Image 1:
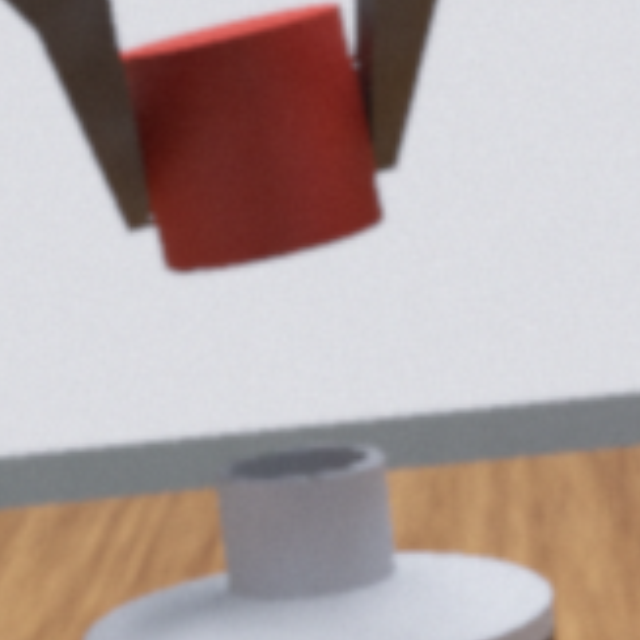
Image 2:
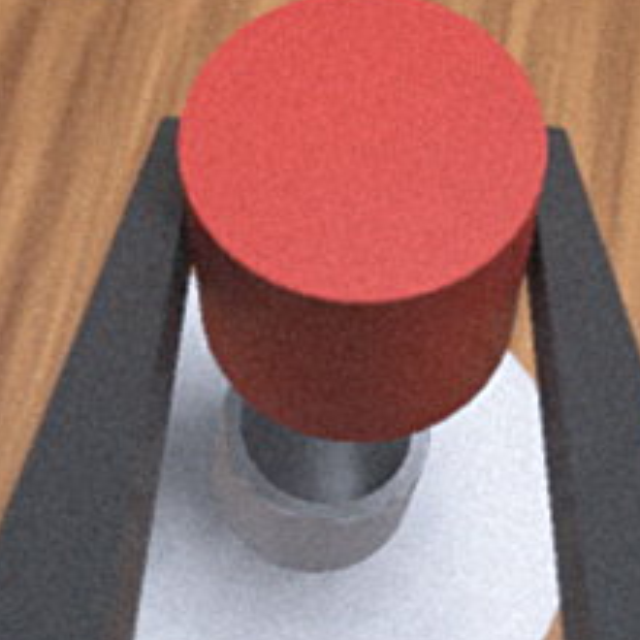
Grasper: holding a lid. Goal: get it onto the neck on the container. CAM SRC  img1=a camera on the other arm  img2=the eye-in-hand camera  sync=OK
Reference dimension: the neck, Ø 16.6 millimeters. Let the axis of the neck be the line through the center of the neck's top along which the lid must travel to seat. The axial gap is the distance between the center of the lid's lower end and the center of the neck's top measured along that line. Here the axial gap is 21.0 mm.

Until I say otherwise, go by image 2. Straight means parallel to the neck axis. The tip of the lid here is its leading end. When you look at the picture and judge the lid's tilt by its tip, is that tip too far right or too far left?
The tip is too far right.
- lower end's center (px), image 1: [274, 245]
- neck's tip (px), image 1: [299, 462]
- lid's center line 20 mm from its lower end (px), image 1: [228, 33]
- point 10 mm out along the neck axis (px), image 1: [288, 360]
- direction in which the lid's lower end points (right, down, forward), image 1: [0.22, 0.92, 0.32]
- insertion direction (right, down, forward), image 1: [0.12, 0.94, 0.32]
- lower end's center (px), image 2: [358, 298]
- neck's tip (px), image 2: [326, 422]
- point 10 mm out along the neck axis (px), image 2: [340, 368]
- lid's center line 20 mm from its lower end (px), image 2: [362, 142]
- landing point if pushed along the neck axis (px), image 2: [326, 421]
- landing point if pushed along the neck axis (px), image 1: [298, 462]
